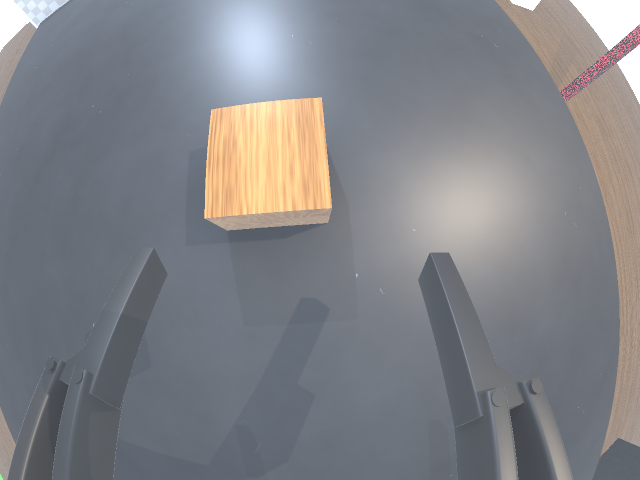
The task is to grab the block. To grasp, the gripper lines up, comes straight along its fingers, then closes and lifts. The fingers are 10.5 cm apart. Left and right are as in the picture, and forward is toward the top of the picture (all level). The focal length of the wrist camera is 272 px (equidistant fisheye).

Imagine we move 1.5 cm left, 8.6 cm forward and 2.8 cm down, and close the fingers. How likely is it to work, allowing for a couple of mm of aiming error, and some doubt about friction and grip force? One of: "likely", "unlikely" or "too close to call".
likely

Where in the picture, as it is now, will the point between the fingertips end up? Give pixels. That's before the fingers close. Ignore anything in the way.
[269, 110]

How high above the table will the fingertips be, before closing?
3.7 cm
